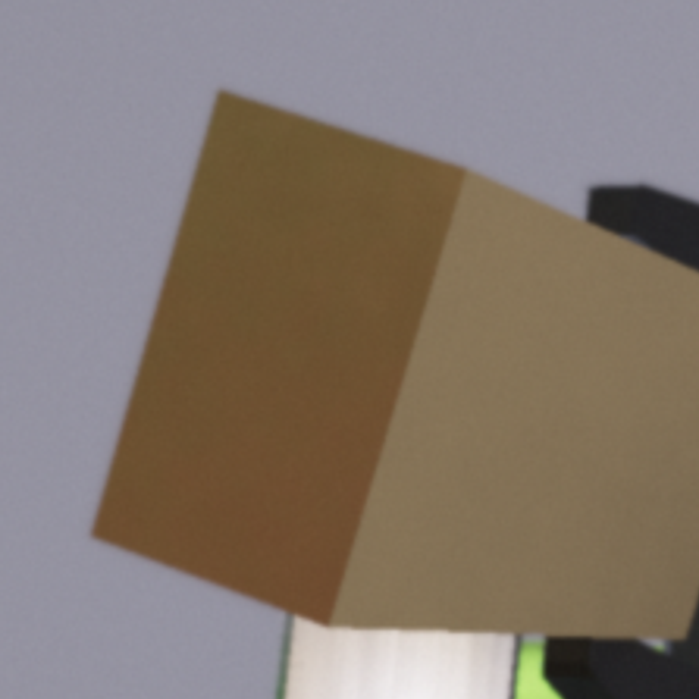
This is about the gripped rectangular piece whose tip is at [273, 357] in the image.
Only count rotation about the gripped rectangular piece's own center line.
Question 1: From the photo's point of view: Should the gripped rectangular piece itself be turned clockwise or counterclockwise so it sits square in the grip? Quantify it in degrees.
Counterclockwise, 17.8 degrees
